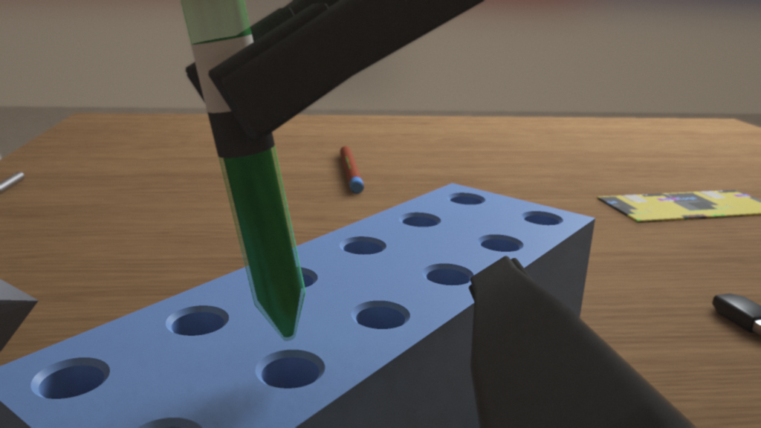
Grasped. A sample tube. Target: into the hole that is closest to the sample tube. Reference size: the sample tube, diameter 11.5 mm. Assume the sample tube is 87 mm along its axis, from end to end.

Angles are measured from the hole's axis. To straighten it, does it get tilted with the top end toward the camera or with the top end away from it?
Top toward
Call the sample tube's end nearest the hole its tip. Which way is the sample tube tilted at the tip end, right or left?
Right
